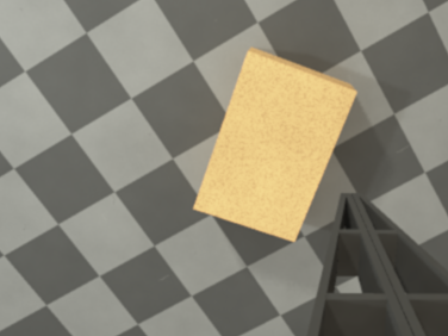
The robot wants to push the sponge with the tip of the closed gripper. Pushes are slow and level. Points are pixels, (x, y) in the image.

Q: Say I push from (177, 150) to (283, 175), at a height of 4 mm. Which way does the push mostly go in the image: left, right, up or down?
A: right

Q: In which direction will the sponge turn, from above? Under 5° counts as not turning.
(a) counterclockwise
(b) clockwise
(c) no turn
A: a
